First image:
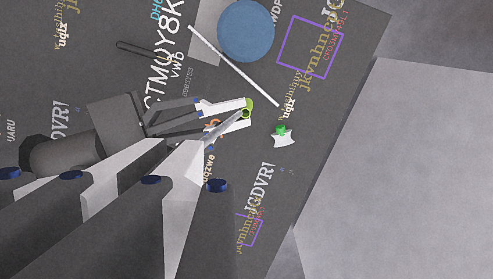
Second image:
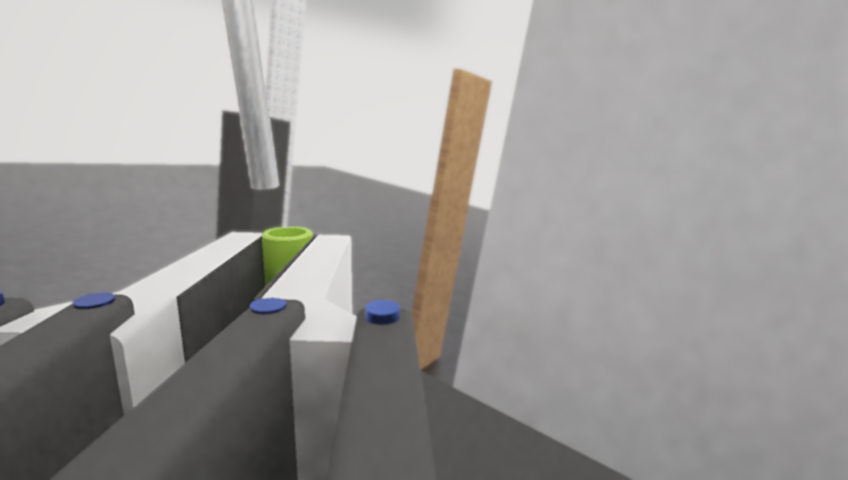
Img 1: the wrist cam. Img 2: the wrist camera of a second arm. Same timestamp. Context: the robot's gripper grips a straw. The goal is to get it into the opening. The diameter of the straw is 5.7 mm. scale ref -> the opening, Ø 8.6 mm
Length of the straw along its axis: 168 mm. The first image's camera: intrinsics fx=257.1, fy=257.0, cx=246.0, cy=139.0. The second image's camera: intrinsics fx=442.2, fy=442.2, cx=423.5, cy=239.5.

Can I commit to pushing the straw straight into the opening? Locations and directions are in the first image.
Not yet. Swing the straw's tail end 7° to the right, pivoting on its tip. Move the straw 4.9 mm to the right and 1.6 mm toward the bottom of the picture. Then slide it straight in.
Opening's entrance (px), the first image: x=245, y=113
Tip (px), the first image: x=240, y=113
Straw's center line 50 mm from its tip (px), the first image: x=229, y=121
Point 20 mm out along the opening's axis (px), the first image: x=244, y=116
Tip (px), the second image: x=265, y=186
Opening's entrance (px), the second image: x=287, y=232
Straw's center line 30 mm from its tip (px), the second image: x=242, y=32
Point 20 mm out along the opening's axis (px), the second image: x=282, y=144
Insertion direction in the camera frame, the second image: [-0.03, 0.96, 0.27]
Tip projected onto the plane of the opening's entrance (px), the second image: x=268, y=236
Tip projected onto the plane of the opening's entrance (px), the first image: x=240, y=111
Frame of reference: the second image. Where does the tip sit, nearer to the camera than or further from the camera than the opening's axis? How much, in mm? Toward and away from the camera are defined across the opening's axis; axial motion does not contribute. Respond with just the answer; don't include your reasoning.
Nearer, 3.2 mm
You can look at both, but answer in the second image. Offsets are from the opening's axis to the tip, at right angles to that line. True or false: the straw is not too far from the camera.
True
